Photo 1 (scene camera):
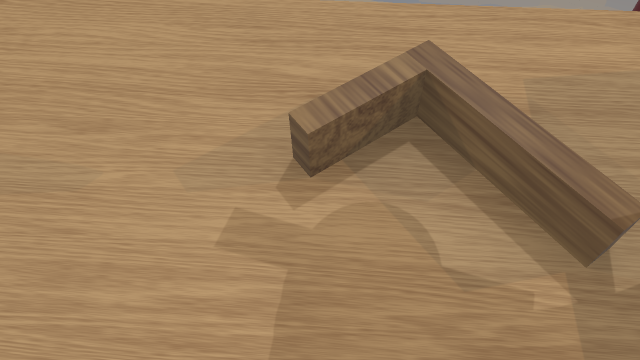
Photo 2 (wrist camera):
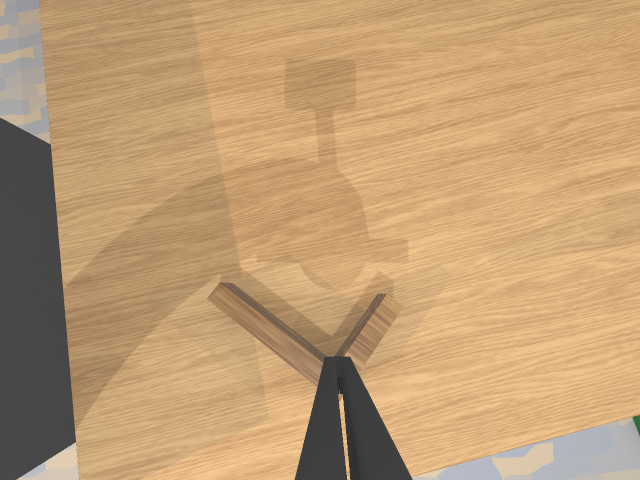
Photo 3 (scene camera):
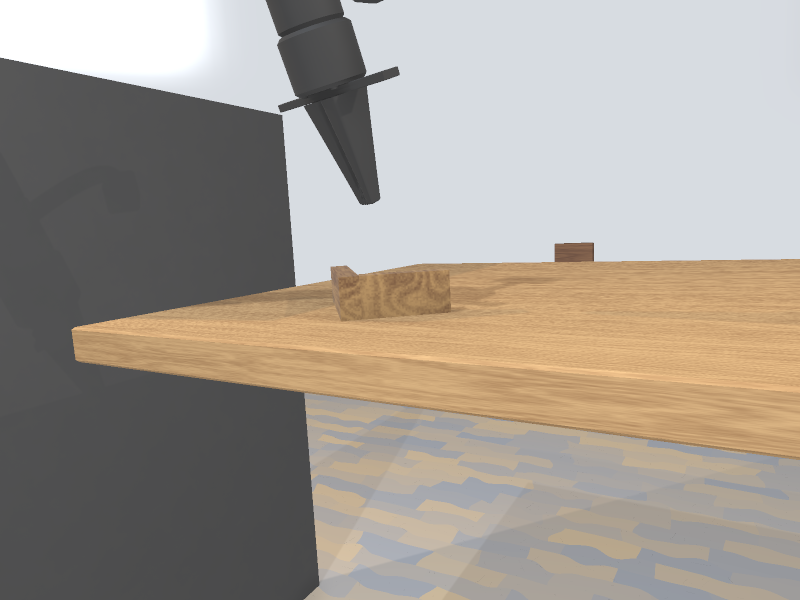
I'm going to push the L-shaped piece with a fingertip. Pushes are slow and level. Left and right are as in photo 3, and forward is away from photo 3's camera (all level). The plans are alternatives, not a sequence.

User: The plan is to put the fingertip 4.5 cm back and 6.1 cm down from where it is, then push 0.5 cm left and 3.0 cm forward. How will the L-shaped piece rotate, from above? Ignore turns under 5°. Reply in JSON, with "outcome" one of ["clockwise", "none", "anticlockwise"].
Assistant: {"outcome": "none"}

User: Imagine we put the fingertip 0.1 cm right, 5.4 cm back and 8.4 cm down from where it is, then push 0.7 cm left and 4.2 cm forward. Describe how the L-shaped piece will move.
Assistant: It slides along with almost no turn.
